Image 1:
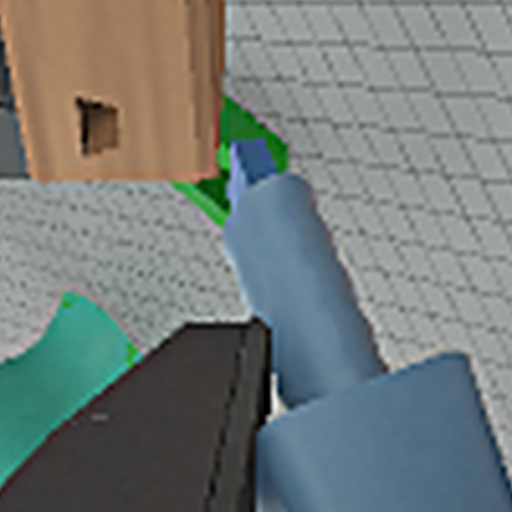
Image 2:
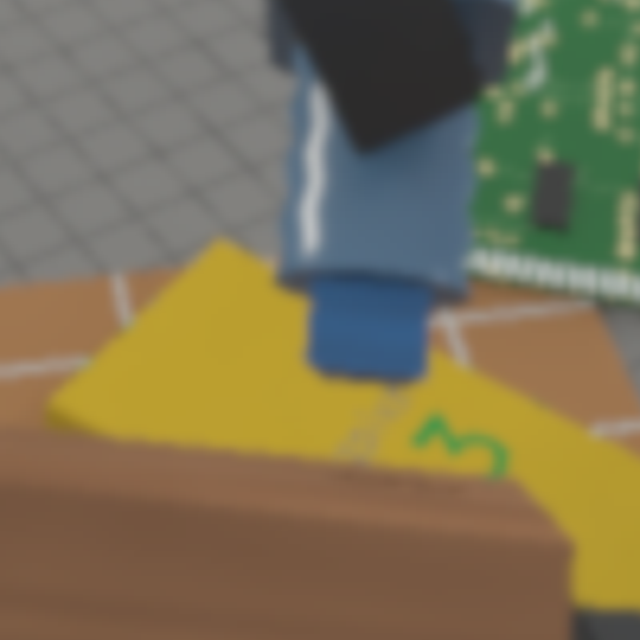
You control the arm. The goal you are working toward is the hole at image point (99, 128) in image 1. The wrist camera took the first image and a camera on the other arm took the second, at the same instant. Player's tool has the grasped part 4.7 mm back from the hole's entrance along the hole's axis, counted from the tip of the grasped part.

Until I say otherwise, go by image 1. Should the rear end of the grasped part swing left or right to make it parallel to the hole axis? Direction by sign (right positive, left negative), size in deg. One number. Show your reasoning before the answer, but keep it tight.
Tip at [245, 163]
20 mm back along its center line: [336, 388]
If it were straight, that would be at [232, 408]
The difference has a component of 102.3 px right
At about 14.2 px/mm, that's 102.3 / 14.2 = 7.2 mm
Its rear end leans asin(7.2 / 20) = 21° that way, so its tip points left
Answer: -21
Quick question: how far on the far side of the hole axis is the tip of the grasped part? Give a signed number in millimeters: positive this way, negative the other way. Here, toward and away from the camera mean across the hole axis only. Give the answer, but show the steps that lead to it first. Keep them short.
Image 1: tip at [245, 163], hole at [99, 128]
Image 2: tip at [365, 377], hole at [401, 482]
Let g be the gap along the axis, d the offset away from image 1's camera, and s the offset to the right in image 1
s ≈ 11.8 mm
In image 1 it looks 1.7 mm out along the axis: 0.82 g + 0.57 d - 0.03 s = 1.7
In image 2 it looks -2.8 mm across the axis (right is positive): 1.0 d + 0.03 s = -2.8
Solving: g = 4.7 mm, d = -3.2 mm
Answer: -3.2
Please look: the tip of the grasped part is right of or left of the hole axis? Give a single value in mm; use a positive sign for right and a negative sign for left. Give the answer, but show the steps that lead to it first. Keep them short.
Tip at [245, 163], hole at [99, 128]
Gap along the axis ≈ 4.7 mm
Pushed straight in, it lands at [248, 113]
Its miss has a component of 146.7 px right
Scale that way ≈ 12.45 px/mm
Offset = 146.7 / 12.45 = 11.8 mm
Answer: +11.8
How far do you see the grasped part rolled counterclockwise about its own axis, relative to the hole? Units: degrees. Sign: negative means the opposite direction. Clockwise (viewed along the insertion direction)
-3
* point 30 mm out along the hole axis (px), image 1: [49, 502]
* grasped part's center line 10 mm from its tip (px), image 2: [375, 229]
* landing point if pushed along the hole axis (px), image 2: [359, 454]
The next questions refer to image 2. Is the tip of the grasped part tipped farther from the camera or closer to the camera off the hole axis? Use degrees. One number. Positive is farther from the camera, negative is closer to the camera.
-21
